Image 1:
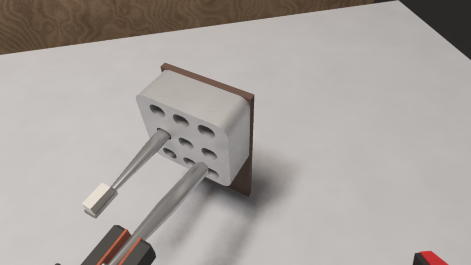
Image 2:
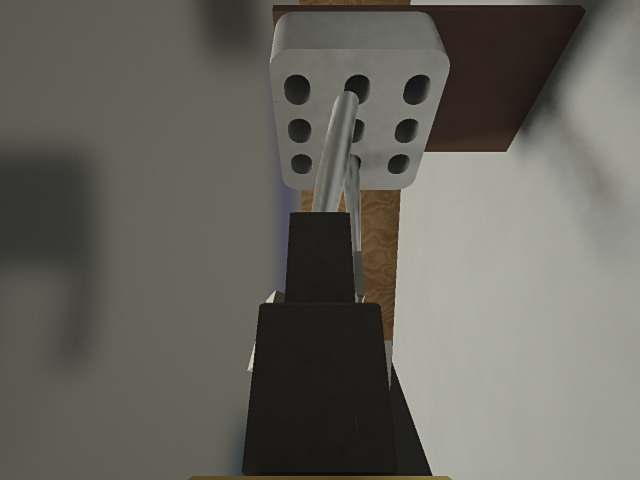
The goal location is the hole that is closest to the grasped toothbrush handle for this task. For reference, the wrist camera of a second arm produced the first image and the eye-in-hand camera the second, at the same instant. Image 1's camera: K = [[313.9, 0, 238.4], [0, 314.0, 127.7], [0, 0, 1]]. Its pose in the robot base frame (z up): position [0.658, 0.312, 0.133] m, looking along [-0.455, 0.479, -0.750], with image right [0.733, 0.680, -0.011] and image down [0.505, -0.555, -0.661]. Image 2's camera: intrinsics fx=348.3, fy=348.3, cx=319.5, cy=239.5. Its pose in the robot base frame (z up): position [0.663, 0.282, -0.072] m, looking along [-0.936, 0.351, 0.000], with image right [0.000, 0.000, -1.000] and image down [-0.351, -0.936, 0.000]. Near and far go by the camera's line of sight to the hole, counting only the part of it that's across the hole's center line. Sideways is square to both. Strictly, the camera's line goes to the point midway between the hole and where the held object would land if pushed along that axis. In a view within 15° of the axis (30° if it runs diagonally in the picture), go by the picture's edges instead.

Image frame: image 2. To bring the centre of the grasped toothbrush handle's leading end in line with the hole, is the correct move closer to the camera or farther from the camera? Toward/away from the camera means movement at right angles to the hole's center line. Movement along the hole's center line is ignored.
Farther

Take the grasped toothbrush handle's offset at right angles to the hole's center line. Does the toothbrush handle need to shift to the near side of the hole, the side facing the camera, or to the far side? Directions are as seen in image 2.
far

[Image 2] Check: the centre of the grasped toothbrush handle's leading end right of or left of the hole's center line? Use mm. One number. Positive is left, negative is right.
+5

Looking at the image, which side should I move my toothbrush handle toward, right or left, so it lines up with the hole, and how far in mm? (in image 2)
Right, 5 mm

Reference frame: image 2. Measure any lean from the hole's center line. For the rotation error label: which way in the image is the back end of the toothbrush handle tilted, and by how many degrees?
Left, 10°

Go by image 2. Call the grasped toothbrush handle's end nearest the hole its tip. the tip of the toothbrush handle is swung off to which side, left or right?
right

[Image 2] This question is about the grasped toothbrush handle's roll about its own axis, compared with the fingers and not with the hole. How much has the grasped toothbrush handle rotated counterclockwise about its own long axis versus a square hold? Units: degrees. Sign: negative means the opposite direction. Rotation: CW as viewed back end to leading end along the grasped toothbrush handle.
-25

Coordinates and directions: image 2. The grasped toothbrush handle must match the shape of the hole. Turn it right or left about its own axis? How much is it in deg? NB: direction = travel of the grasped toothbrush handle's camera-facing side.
Left, 25°

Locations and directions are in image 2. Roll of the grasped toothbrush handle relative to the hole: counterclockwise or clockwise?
Clockwise
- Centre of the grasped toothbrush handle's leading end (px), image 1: (204, 165)
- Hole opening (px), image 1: (209, 154)
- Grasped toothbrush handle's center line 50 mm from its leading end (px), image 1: (165, 207)
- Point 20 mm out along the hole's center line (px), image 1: (196, 170)
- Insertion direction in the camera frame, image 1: [0.48, -0.66, 0.58]
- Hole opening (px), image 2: (357, 90)
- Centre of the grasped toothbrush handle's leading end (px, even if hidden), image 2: (347, 98)
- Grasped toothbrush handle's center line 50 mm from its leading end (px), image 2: (331, 175)
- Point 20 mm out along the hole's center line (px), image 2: (359, 114)
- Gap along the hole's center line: 16 mm
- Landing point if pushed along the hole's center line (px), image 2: (345, 79)
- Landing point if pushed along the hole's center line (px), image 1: (214, 152)

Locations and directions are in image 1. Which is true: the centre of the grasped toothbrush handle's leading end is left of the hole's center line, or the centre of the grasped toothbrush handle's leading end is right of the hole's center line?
Right

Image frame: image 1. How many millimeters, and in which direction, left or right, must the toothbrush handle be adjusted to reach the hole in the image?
2 mm, left
